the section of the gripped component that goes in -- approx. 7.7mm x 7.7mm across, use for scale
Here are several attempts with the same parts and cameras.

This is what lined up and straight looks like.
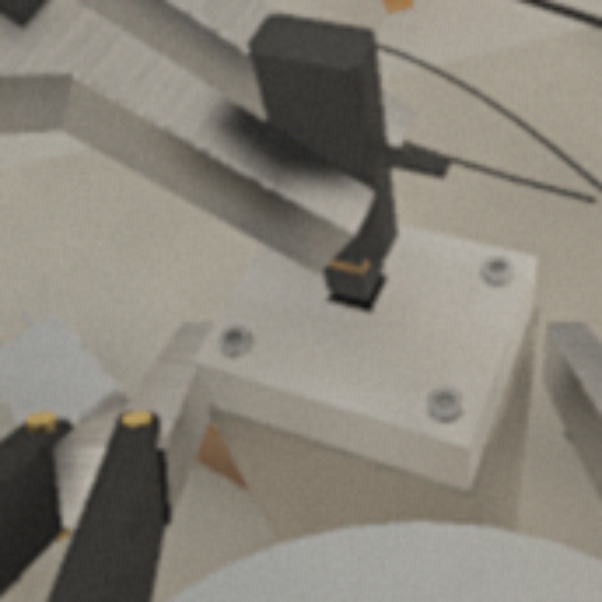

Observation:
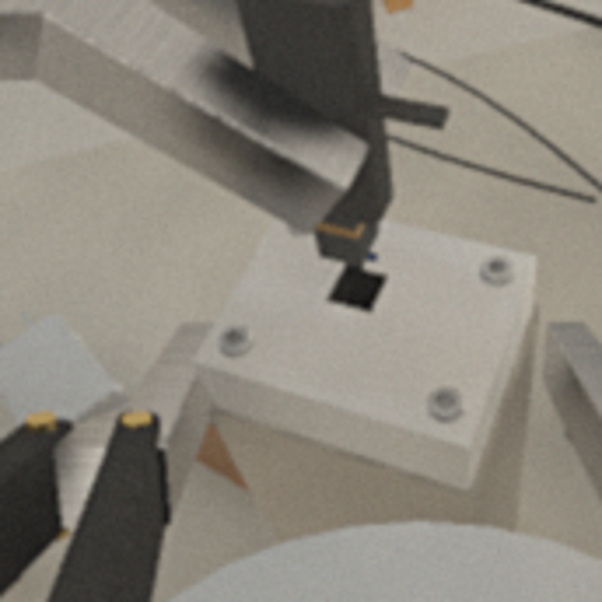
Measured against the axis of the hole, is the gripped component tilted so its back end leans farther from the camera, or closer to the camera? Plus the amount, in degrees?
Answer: 0.0 deg
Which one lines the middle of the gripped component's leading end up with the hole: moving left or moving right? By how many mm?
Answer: 0.0 mm
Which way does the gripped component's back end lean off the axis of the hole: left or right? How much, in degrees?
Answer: Left, 0.1 deg
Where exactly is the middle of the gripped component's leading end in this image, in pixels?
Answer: (350, 245)
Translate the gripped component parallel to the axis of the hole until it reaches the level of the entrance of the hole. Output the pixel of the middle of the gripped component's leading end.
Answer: (357, 288)

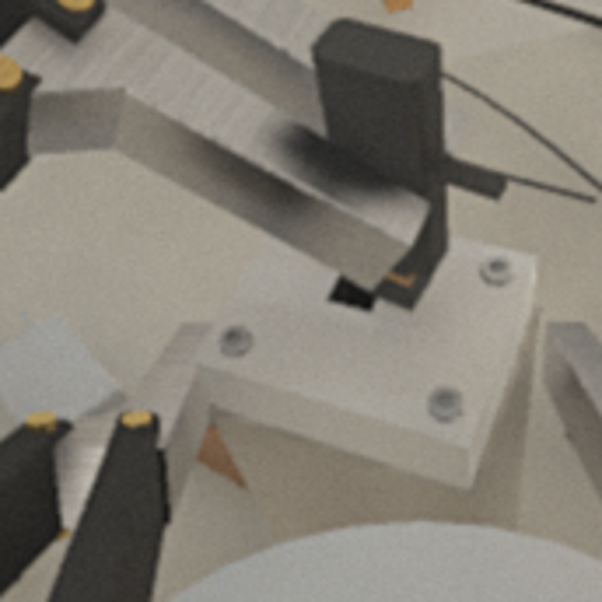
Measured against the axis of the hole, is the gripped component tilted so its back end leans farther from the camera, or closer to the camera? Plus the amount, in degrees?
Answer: 0.0 deg
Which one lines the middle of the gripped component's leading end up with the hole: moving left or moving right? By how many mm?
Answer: Left, 7.6 mm
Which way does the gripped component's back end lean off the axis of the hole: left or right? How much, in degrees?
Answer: 0.0 deg
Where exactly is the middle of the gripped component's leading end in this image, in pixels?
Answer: (402, 288)
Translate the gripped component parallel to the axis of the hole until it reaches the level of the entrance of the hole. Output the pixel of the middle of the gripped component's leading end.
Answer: (403, 297)

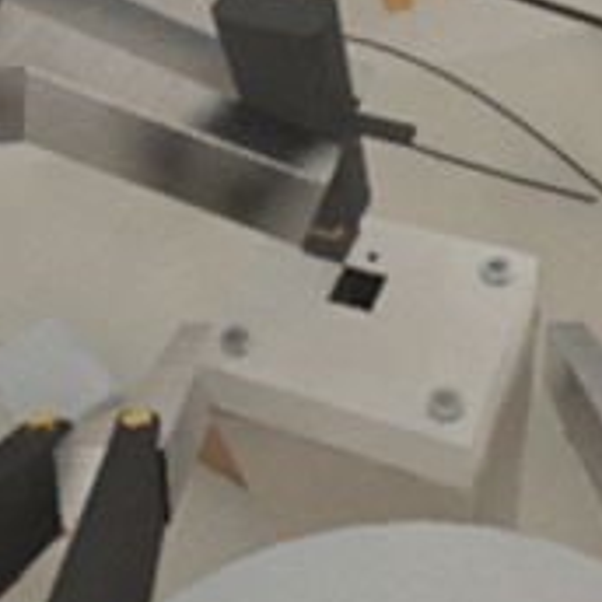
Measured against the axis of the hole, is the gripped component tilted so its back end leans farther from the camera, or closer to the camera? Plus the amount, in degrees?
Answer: Closer, 2.2 deg
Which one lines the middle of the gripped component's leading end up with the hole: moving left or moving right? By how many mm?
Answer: Right, 2.7 mm
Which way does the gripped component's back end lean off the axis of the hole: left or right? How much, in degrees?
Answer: Left, 1.2 deg
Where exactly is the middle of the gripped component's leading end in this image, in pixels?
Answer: (332, 243)
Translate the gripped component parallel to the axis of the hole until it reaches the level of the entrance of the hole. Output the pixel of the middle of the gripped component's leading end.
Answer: (337, 265)

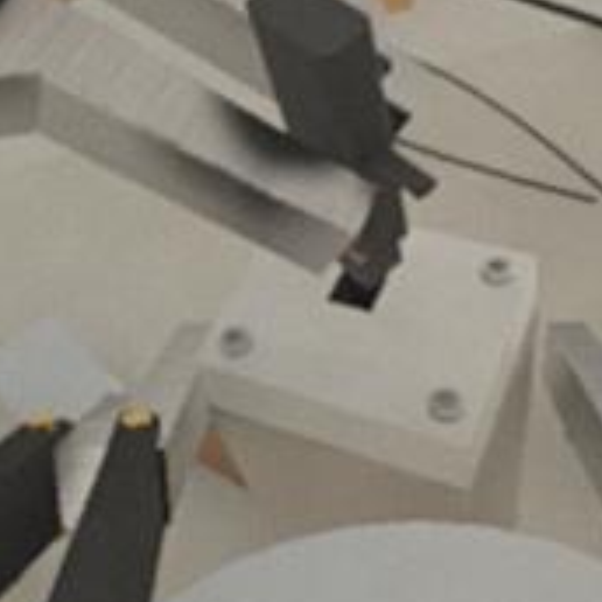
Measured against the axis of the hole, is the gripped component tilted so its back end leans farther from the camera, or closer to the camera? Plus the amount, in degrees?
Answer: Closer, 2.1 deg
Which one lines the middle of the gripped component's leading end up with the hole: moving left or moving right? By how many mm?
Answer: Left, 2.8 mm
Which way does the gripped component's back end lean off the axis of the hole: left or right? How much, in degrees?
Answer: Left, 3.1 deg
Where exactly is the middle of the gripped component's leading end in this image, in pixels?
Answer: (370, 263)
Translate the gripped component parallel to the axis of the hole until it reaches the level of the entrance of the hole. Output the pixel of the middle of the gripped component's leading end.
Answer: (376, 301)

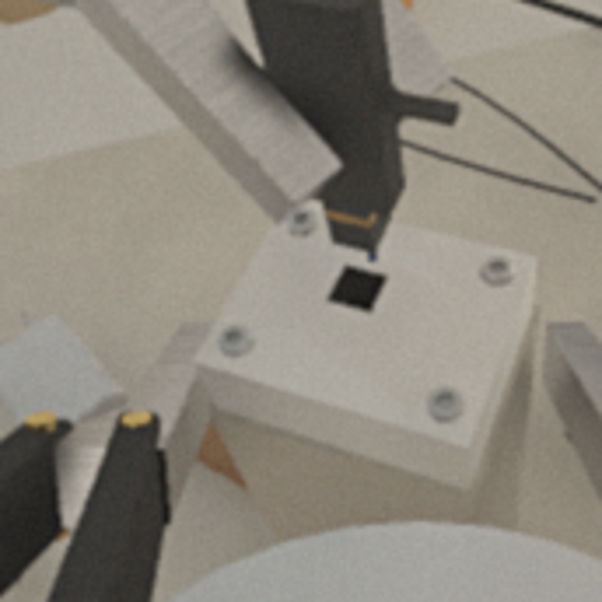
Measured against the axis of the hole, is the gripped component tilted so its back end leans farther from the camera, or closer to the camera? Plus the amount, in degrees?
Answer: Closer, 3.5 deg
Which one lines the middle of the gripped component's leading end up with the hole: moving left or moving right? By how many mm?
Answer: Left, 2.5 mm
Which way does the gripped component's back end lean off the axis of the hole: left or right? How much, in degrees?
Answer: Left, 1.6 deg
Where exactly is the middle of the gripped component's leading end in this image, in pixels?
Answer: (362, 232)
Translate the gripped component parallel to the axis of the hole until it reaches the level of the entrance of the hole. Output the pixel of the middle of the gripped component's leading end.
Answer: (369, 275)

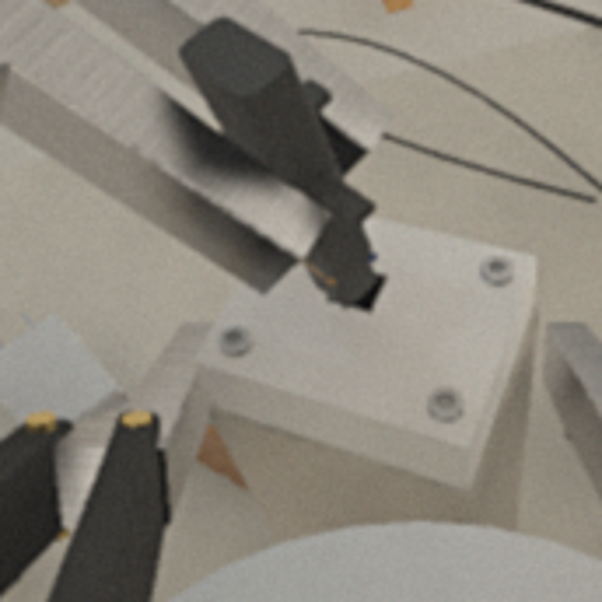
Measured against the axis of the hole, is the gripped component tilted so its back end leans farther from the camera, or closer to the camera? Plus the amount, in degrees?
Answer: Closer, 0.5 deg
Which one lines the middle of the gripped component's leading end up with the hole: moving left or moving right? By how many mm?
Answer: Right, 1.6 mm
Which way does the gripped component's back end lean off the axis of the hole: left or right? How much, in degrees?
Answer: Left, 9.1 deg
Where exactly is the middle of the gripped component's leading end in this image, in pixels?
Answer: (347, 284)
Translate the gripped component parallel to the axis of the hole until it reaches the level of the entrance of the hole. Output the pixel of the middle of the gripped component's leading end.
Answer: (351, 306)

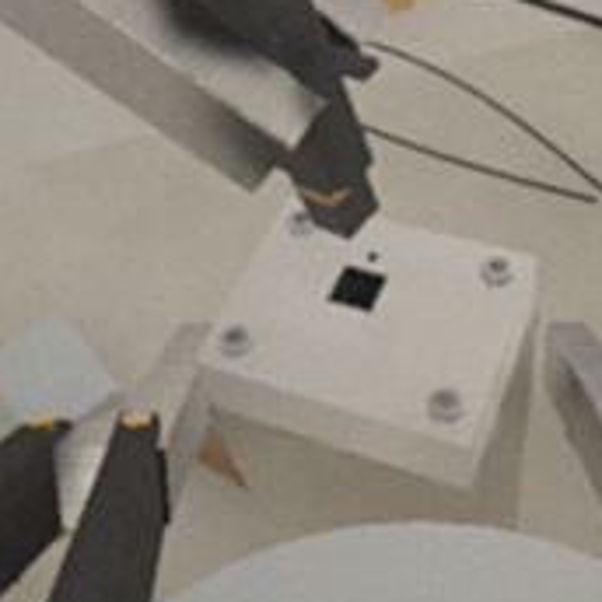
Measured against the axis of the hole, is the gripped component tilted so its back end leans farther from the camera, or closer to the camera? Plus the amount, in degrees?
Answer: Farther, 5.8 deg
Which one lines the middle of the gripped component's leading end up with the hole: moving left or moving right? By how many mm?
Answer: Left, 0.4 mm
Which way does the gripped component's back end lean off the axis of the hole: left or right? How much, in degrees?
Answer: Left, 10.2 deg
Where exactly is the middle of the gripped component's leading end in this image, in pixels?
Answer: (347, 217)
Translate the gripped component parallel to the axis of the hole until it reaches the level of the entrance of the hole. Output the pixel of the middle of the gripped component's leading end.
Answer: (362, 299)
